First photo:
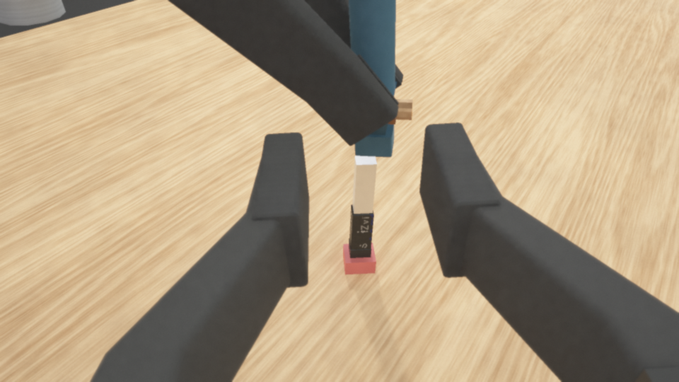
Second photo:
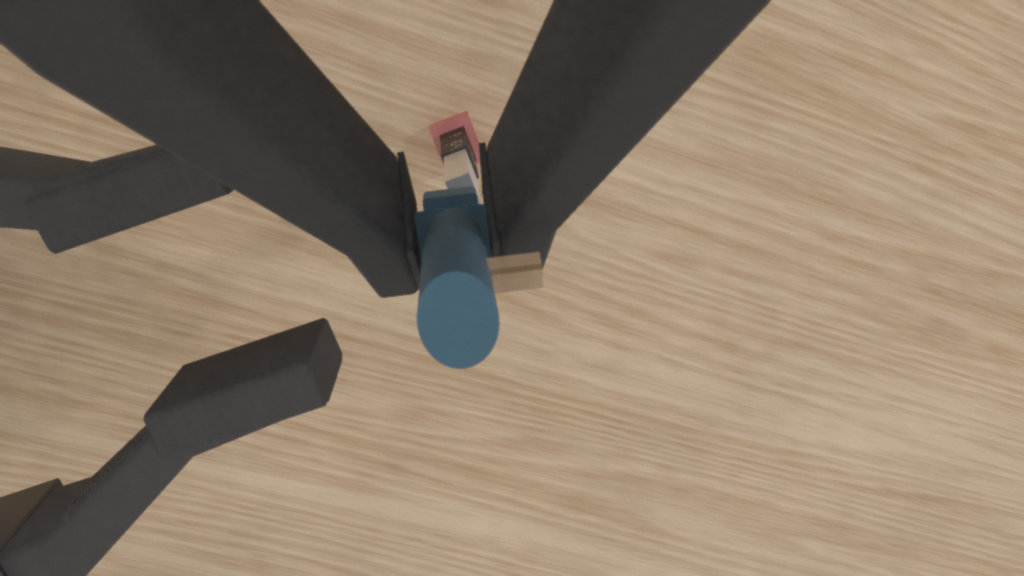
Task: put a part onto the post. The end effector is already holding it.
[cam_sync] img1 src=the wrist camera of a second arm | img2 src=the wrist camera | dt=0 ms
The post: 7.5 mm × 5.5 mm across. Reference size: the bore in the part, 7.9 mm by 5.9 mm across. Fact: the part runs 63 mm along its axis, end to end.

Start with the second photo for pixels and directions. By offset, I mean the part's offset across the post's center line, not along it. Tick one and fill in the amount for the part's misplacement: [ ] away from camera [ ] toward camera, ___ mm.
Away from camera, 3.3 mm

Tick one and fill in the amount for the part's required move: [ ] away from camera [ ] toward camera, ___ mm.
Toward camera, 3.3 mm

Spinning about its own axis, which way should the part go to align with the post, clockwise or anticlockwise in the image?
It should go anticlockwise.

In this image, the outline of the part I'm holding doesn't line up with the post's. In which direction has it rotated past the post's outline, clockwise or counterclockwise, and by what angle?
Clockwise, 14°.

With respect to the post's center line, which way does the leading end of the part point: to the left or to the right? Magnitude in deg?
0 degrees

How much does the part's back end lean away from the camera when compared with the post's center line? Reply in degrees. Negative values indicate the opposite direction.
-5

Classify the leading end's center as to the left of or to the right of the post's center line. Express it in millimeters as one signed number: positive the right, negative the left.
-2.6

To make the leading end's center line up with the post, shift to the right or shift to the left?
right

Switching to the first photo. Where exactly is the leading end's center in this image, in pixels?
[374, 148]

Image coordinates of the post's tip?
[365, 160]

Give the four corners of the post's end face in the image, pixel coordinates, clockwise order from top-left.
[354, 156], [374, 155], [377, 164], [356, 164]

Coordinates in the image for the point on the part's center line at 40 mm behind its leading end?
[372, 34]

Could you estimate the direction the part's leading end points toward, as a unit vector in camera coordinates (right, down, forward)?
[0.06, 0.78, 0.62]

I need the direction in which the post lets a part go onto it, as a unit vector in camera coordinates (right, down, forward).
[-0.02, 0.77, 0.64]

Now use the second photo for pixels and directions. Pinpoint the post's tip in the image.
[463, 193]

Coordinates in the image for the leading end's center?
[453, 218]

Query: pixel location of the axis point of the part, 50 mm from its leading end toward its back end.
[456, 291]

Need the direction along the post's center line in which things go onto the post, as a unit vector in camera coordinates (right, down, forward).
[-0.09, -0.37, 0.92]

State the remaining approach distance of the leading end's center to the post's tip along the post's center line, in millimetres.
7.2 mm

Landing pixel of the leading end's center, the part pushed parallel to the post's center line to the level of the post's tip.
[452, 208]

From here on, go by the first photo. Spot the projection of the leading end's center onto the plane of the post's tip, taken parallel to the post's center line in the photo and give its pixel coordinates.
[373, 165]
